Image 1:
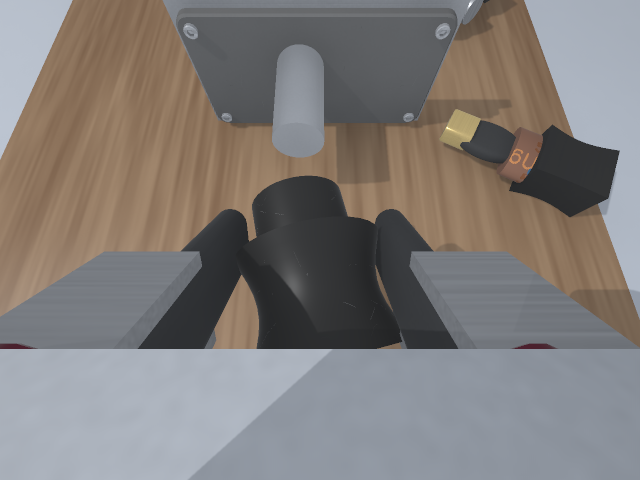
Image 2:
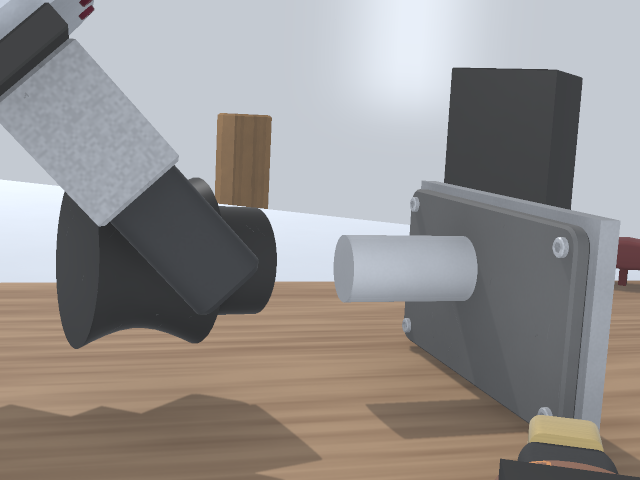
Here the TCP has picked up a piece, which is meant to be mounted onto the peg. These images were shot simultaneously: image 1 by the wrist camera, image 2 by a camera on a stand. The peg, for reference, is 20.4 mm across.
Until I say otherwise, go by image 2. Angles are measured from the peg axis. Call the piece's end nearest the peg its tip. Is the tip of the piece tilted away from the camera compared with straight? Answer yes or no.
yes
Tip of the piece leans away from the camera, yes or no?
Yes
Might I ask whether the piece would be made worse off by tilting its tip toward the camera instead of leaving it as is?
No
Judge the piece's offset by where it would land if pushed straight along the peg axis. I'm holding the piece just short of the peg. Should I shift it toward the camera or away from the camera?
I should shift it away from the camera.
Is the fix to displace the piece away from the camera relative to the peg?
Yes
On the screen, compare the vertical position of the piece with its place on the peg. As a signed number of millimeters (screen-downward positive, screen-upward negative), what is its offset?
-2 mm
